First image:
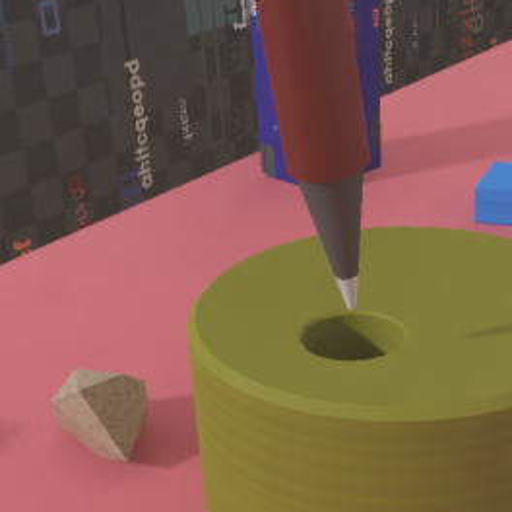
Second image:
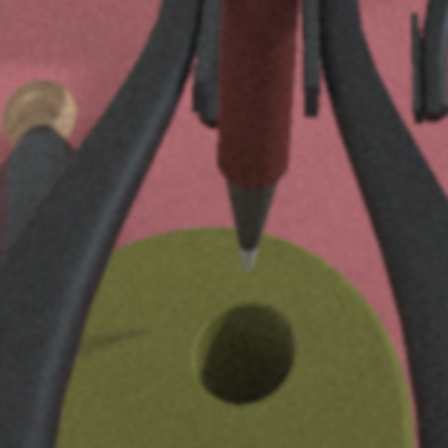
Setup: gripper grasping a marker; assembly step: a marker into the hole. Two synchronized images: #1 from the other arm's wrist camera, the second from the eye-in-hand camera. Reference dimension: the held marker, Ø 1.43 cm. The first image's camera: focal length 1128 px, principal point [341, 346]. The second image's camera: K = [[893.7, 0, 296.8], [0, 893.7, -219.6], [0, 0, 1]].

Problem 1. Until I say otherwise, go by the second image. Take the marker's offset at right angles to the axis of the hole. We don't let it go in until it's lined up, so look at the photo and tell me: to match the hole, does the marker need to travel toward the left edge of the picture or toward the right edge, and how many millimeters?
Toward the left edge, 2.9 mm

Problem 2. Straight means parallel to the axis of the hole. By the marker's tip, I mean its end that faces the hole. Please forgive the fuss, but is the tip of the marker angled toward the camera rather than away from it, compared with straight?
Yes

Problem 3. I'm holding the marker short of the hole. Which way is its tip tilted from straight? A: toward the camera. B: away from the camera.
A

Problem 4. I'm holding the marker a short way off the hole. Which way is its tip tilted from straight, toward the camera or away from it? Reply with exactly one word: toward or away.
toward

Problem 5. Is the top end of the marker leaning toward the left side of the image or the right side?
Right side

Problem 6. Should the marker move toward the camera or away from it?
toward
